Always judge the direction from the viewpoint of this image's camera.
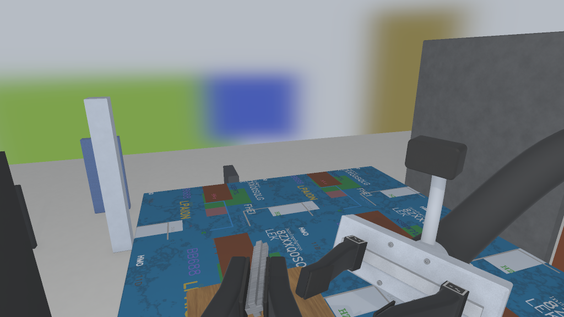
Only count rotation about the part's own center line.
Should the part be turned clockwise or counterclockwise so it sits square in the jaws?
Clockwise
